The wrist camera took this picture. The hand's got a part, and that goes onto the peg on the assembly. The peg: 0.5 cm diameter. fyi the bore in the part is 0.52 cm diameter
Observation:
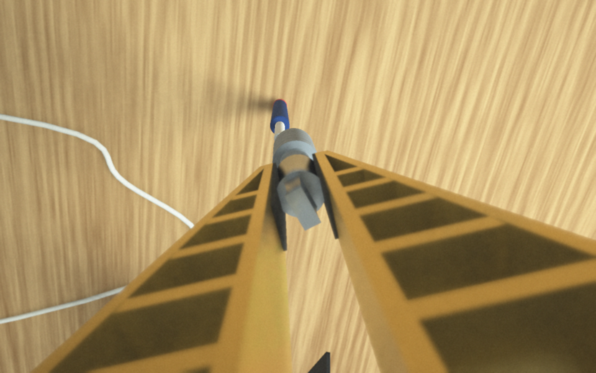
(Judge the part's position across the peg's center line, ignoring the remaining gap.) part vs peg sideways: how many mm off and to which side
5.7 mm, right

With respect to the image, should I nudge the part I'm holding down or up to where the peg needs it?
up

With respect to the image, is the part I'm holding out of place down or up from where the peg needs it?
down
